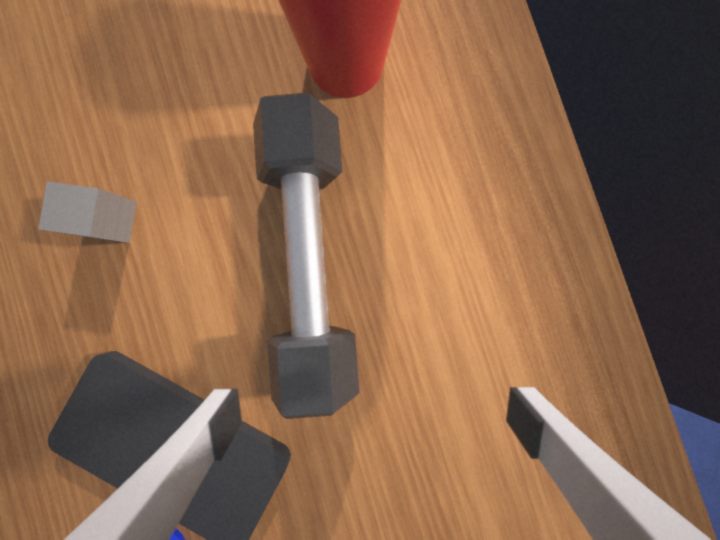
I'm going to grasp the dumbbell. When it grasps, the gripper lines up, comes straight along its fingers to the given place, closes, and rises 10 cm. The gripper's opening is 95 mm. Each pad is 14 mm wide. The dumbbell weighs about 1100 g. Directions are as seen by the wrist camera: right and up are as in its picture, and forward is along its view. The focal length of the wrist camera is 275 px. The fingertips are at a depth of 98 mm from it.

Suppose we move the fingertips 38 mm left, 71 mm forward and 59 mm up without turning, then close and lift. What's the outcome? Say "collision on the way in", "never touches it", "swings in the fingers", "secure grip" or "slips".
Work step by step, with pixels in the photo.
Open fingertips: [227, 253] and [382, 251]
Their height above the table: 35 mm
Way in: clear.
The fingers overlap it by 4 mm from their tips.
They meet a corner or a slope.
That's too steep for friction to hold.
Answer: slips
